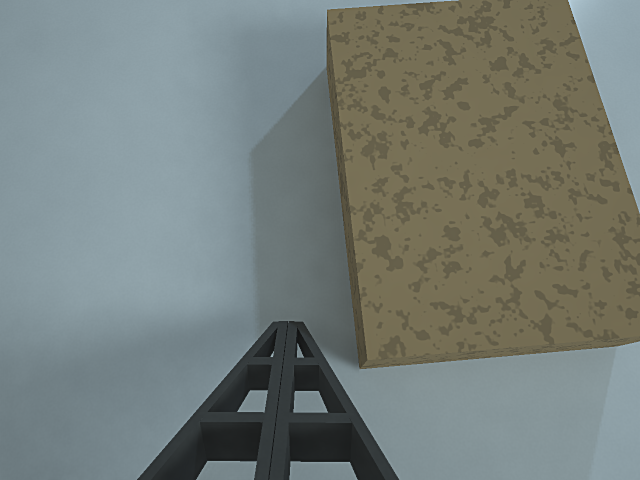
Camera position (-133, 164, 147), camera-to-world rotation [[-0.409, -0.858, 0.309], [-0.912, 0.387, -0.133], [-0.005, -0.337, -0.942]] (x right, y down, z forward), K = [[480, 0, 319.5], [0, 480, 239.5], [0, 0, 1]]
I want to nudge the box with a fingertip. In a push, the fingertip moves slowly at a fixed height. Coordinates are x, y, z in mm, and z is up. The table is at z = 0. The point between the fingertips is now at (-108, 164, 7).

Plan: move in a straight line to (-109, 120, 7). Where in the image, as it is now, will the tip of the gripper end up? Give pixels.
(424, 272)

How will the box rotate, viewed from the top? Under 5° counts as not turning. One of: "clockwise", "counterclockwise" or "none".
counterclockwise
